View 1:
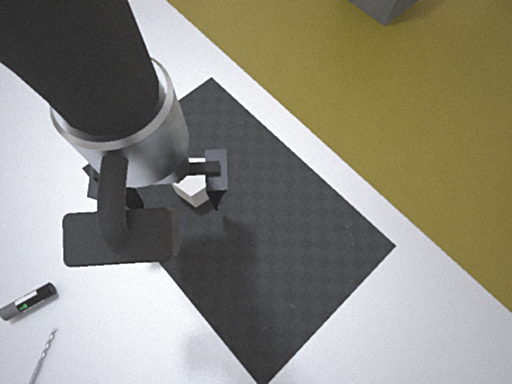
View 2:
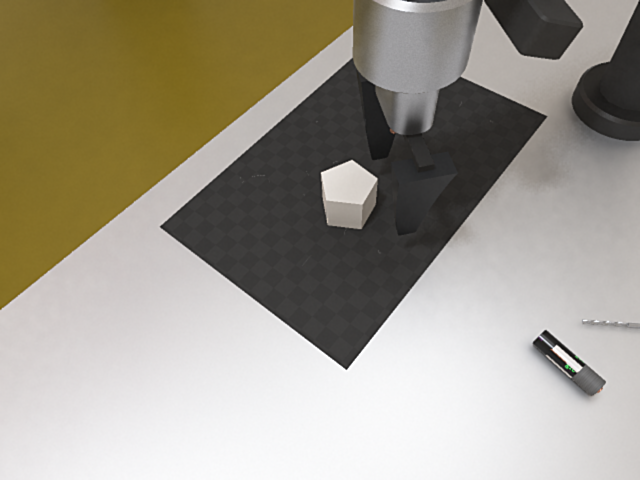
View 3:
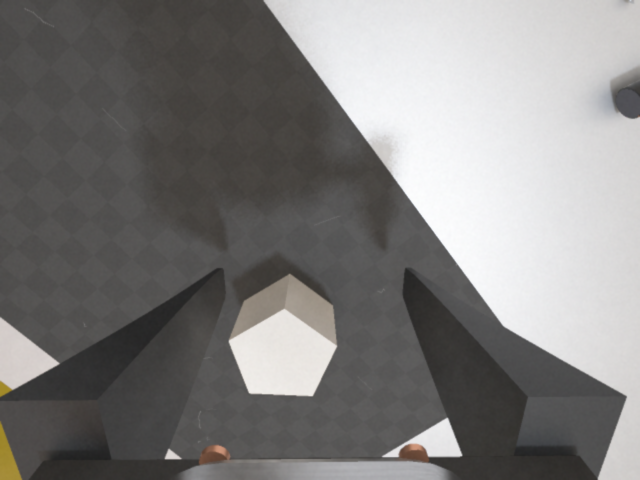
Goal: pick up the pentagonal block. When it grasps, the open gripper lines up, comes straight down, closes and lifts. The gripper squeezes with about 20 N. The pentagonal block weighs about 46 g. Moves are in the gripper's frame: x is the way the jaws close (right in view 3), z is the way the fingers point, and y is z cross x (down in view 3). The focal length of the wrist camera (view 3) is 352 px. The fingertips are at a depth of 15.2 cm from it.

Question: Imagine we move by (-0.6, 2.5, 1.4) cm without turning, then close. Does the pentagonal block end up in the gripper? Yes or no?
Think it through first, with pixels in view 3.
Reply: Open fingertips: (224, 314) and (380, 314)
Their height above the table: 1.4 cm
Way in: clear.
The fingers overlap it by 2.2 cm from their tips.
Width at the pads: 4.6 cm
Once gripped, the pads press on it head-on.
Weight: about 46 g
Center of mass: (285, 335), 0.9 cm horizontally from the middle of where it's gripped
The pads can hold that.
Answer: Yes

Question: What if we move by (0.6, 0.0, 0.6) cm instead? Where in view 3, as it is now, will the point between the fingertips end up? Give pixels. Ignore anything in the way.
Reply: (328, 275)

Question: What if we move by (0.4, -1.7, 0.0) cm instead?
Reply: (323, 244)

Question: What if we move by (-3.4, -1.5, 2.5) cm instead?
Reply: (244, 230)

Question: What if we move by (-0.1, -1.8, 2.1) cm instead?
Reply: (311, 227)

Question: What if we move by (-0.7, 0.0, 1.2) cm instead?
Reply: (298, 270)

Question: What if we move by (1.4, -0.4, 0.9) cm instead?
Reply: (344, 264)

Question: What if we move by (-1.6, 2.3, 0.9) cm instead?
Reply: (280, 318)
